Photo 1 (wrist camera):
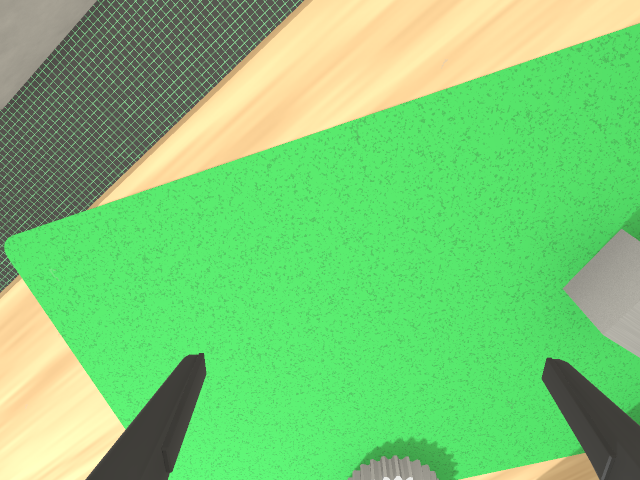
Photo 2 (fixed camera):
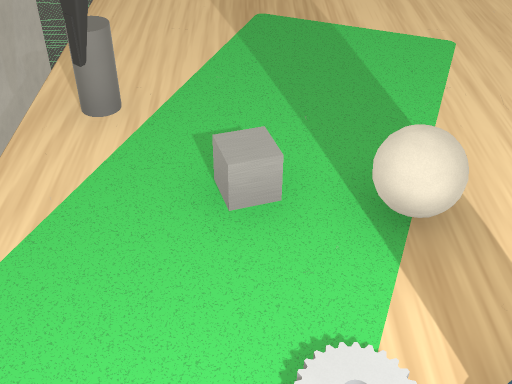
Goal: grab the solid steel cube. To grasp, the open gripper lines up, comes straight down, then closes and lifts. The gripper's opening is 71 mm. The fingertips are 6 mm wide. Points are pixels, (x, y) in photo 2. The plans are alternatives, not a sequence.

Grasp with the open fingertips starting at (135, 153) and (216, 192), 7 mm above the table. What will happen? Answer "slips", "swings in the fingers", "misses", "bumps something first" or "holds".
bumps something first

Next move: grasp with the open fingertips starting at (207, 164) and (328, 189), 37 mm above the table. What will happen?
The fingers miss it, and close on air.

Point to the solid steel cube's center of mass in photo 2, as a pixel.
(247, 167)
